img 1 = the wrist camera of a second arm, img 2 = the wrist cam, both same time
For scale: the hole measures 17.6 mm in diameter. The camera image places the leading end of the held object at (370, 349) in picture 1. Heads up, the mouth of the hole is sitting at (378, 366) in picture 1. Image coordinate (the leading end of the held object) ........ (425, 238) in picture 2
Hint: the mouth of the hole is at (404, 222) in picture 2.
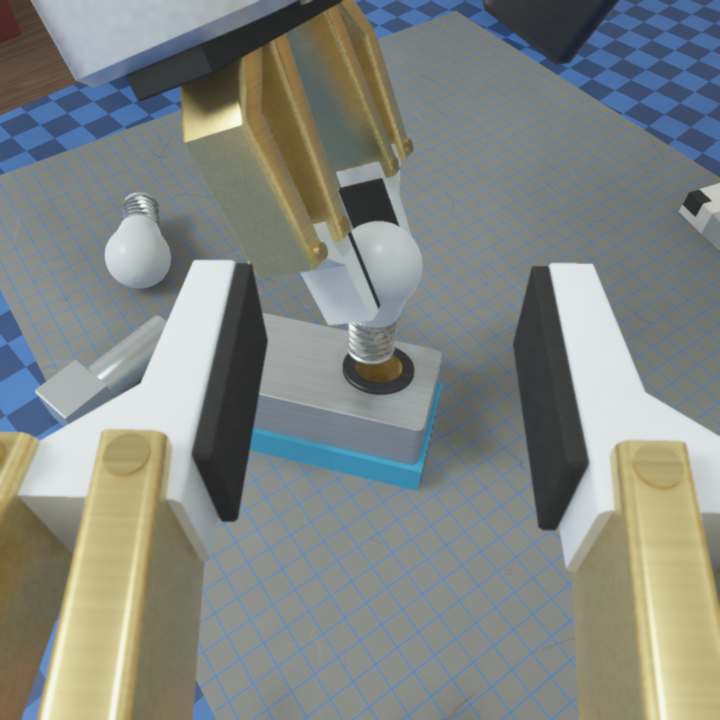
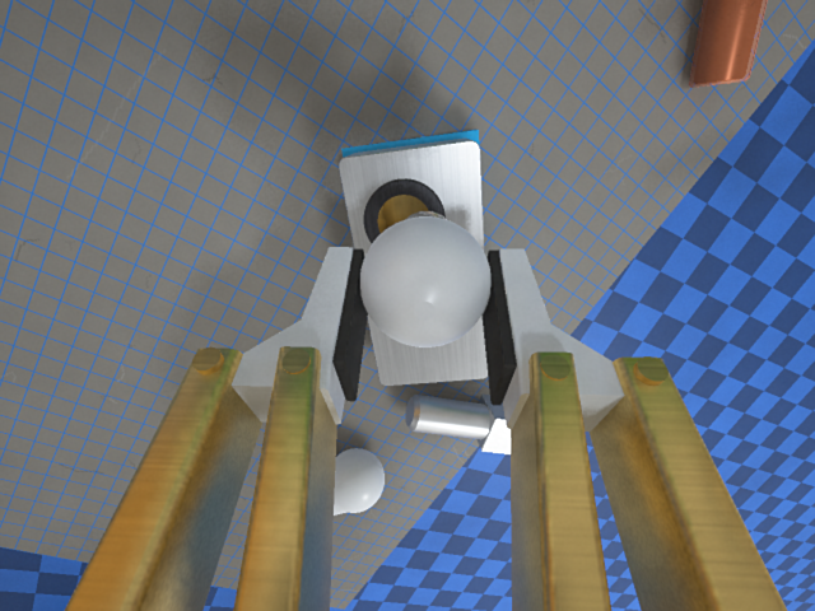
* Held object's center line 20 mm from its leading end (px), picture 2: (425, 260)
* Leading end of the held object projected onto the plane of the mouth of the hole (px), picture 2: (425, 227)
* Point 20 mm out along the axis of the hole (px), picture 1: (383, 324)
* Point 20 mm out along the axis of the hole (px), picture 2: (400, 239)

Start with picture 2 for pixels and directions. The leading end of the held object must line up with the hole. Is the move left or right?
Left

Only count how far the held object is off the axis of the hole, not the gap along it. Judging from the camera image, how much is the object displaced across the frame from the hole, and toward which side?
7.1 mm toward the right
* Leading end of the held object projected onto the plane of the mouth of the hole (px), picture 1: (367, 376)

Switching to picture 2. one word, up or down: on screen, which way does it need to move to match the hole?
up
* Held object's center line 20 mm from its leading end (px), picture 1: (374, 304)
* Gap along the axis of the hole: 13.2 mm
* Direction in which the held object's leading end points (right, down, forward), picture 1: [-0.06, 0.74, 0.67]

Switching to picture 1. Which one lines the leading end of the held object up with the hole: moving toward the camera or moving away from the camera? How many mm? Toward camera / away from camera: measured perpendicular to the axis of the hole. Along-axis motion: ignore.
6.3 mm away

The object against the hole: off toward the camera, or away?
toward the camera
